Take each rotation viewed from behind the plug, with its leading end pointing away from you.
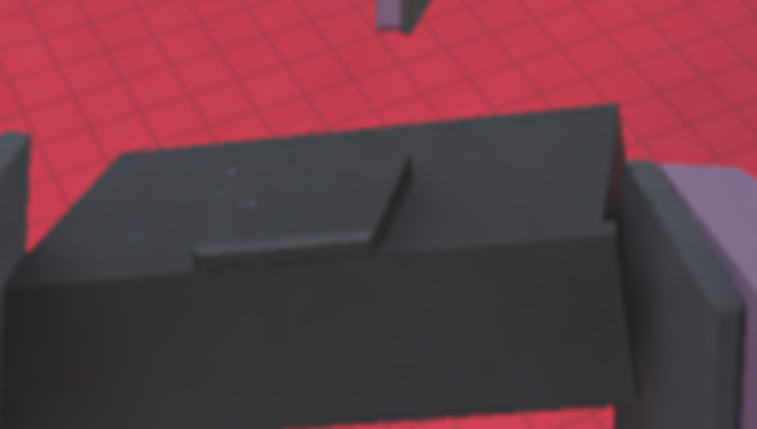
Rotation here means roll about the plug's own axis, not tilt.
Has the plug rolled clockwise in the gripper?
No
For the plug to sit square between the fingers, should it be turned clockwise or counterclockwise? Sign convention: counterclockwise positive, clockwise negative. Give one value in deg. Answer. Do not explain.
-11
